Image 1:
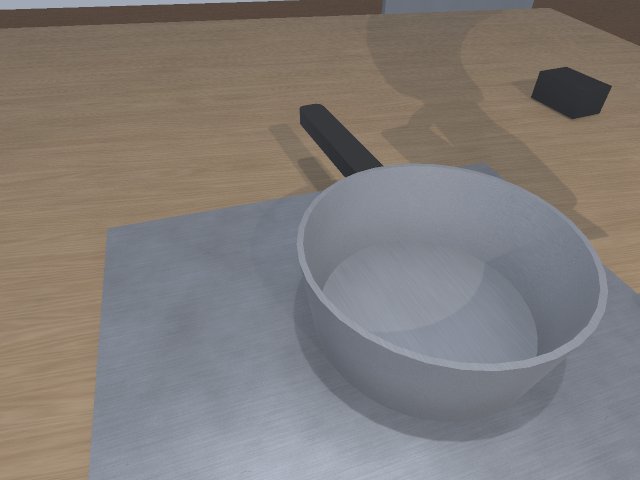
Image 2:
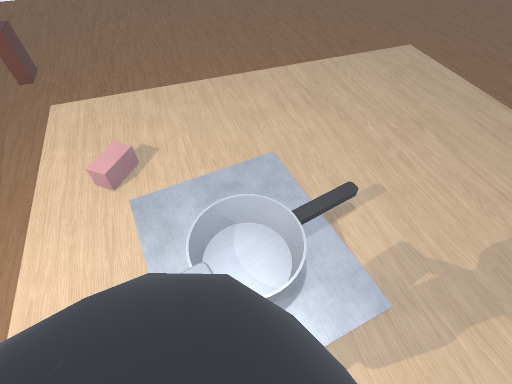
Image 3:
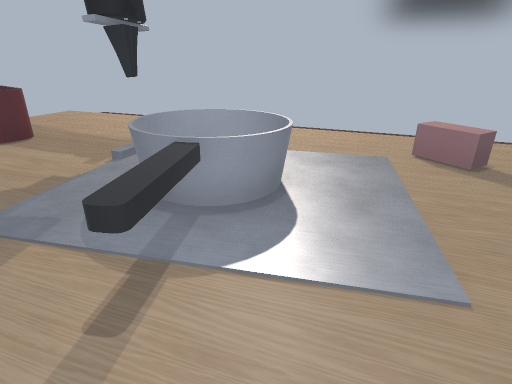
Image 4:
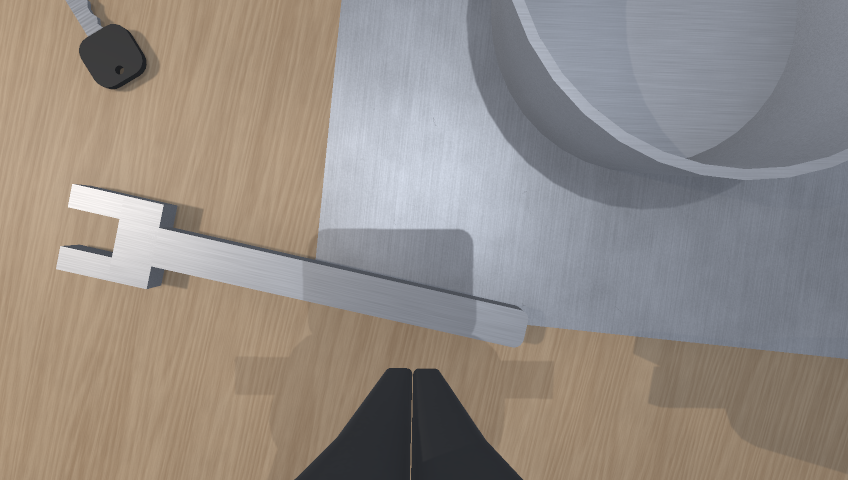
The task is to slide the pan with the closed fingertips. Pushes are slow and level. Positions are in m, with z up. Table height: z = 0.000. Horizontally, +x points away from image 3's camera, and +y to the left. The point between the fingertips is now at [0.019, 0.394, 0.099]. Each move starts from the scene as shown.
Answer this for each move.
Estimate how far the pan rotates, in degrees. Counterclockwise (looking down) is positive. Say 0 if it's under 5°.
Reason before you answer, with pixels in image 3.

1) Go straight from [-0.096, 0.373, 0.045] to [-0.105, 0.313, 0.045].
Center of mass: [212, 160]
Path: [119, 136] to [173, 138]
Looking along the push, its line passes 0.001 m right of the center of mass.
That leaves almost no lever to turn it.
Answer: 0

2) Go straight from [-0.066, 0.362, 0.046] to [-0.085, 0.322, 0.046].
Center of mass: [212, 160]
Path: [139, 129] to [170, 133]
Looking along the push, its line passes 0.001 m left of the center of mass.
That leaves almost no lever to turn it.
Answer: 0
